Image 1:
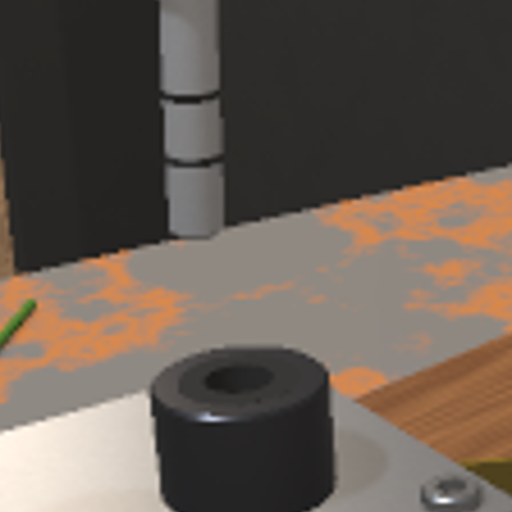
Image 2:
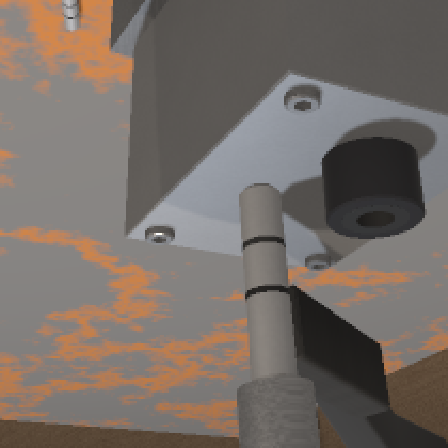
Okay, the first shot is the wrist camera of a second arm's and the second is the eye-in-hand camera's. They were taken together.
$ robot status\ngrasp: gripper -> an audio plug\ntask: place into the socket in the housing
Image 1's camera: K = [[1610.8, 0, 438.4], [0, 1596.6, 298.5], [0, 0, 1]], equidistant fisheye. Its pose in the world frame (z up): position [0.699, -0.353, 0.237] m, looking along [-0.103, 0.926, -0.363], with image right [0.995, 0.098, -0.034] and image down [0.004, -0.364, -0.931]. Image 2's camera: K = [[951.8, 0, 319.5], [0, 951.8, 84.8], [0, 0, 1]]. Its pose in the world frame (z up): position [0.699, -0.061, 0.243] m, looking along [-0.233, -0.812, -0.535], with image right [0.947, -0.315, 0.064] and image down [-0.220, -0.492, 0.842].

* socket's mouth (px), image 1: (238, 379)
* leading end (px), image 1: (197, 234)
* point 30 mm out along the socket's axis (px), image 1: (214, 82)
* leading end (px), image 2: (259, 189)
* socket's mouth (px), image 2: (375, 219)
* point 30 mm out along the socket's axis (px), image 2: (393, 390)
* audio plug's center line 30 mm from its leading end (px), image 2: (275, 387)
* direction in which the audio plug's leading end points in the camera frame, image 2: [-0.11, -0.84, 0.53]
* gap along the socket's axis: 4.9 mm
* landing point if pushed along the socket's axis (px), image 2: (258, 161)
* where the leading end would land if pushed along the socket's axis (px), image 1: (201, 274)
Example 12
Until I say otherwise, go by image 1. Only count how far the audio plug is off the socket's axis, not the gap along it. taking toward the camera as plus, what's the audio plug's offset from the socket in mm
-31.2 mm
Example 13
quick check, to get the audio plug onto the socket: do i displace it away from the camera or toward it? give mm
toward the camera, 31.2 mm
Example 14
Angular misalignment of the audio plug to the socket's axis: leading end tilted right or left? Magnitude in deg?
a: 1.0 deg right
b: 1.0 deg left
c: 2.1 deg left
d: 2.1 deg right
c
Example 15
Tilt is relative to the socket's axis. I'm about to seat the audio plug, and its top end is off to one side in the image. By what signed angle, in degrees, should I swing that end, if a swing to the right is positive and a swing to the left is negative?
-2.1°
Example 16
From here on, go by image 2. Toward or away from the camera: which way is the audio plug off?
Toward the camera
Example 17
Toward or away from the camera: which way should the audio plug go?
Away from the camera
